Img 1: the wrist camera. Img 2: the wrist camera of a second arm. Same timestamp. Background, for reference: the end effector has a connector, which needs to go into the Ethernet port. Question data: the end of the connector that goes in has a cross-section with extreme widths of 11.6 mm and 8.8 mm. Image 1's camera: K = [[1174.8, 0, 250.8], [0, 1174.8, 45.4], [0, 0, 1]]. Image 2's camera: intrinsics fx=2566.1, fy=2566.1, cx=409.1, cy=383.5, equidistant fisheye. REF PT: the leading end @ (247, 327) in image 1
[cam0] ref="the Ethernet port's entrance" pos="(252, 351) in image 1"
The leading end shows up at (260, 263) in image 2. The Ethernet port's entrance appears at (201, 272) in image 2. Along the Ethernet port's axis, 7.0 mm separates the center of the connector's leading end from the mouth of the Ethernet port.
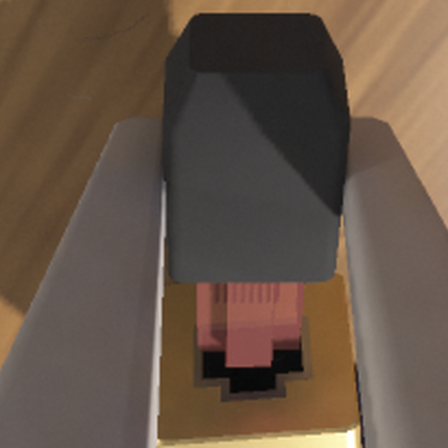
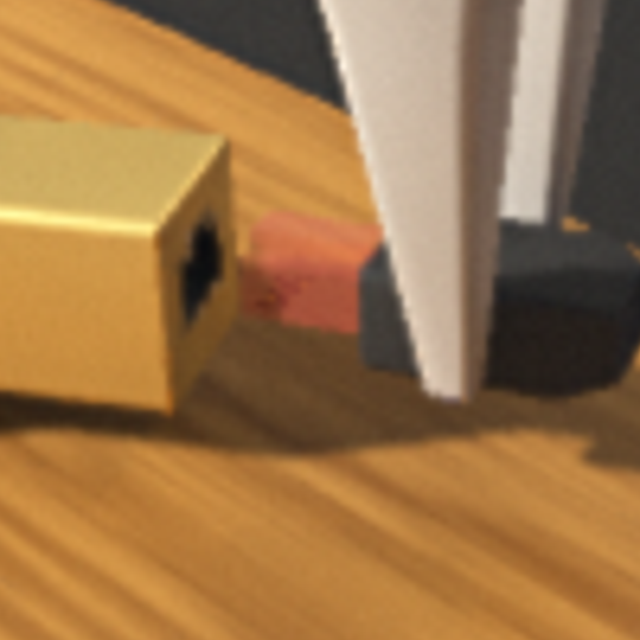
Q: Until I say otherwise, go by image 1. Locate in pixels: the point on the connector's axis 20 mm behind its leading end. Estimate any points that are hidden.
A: (251, 209)
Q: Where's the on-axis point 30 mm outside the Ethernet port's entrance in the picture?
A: (226, 176)
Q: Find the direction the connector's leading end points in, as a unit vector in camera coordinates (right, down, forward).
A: [-0.02, 0.78, 0.63]
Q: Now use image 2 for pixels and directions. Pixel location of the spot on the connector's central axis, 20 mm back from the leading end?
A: (431, 291)
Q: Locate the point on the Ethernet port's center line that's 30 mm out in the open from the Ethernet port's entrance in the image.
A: (465, 301)
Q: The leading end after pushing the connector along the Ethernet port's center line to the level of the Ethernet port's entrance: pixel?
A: (200, 257)
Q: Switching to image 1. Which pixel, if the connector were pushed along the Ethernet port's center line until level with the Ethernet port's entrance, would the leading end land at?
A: (253, 364)
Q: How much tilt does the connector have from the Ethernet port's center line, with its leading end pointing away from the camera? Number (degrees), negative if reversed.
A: 1.1
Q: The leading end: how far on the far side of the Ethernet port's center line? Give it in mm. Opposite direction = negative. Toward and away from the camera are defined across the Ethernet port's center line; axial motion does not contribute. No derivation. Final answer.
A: -1.9
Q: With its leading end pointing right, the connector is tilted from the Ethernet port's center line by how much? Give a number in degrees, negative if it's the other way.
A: -6.5
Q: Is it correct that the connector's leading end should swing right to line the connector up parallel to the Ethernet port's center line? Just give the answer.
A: yes
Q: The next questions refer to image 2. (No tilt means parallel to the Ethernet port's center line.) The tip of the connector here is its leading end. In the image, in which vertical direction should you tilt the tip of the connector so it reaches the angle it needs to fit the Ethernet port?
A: Down
